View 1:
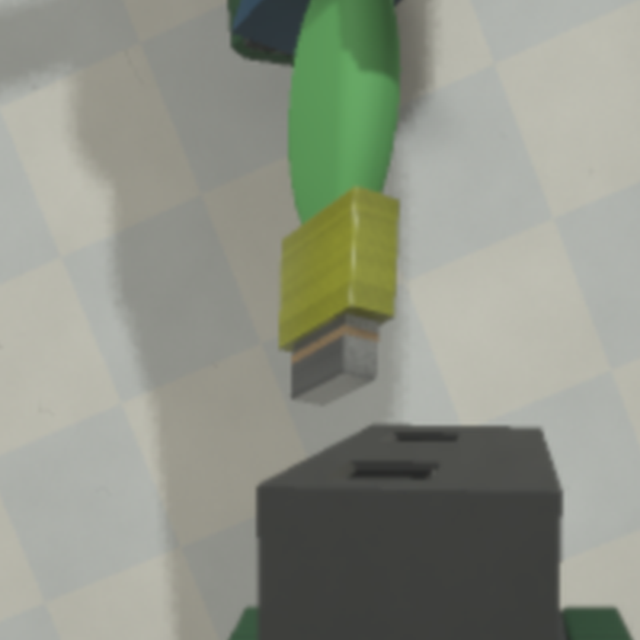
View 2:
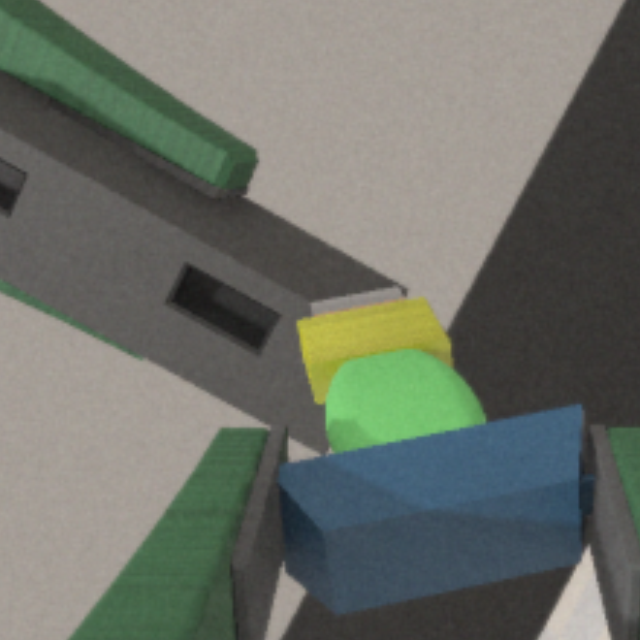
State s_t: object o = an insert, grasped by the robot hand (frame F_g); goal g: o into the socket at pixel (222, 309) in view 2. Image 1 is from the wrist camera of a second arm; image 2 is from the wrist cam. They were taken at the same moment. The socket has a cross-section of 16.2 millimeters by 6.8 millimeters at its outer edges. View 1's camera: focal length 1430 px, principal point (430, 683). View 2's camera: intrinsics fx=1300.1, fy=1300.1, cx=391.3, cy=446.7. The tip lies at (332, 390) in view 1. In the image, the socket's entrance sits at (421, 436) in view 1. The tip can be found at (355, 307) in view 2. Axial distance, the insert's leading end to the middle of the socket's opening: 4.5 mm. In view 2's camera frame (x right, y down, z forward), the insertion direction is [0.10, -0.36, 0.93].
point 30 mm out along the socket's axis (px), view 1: (425, 162)
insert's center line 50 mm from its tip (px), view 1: (345, 21)
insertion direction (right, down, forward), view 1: [-0.01, 0.97, 0.23]
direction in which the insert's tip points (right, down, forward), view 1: [-0.03, 0.99, -0.10]
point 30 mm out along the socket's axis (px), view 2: (175, 364)
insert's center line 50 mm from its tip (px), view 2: (423, 468)
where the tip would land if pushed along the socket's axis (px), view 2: (359, 300)
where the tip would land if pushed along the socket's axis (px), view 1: (332, 426)
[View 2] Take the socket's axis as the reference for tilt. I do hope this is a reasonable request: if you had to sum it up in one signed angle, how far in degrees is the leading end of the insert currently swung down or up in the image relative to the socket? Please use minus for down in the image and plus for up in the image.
+9°
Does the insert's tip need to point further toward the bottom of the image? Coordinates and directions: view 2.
Yes
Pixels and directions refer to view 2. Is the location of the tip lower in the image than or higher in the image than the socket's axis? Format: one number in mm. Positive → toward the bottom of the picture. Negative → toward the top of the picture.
-2
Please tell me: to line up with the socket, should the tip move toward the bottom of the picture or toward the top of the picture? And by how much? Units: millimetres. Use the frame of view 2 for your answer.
down, 2 mm
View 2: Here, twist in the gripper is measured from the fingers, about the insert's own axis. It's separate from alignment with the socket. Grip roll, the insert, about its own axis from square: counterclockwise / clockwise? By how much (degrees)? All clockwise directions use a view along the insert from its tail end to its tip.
counterclockwise, 6 degrees
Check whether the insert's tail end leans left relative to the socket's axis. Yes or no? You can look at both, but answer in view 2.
no
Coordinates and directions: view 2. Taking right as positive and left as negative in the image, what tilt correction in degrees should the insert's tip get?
17°
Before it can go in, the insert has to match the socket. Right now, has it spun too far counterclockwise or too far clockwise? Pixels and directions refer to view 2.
counterclockwise
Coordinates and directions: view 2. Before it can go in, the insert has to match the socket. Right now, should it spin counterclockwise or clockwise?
clockwise
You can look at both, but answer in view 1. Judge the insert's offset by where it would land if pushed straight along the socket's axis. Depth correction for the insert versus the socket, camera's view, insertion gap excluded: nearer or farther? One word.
nearer
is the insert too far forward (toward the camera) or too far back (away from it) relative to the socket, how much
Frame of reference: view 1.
too far back, 20 mm
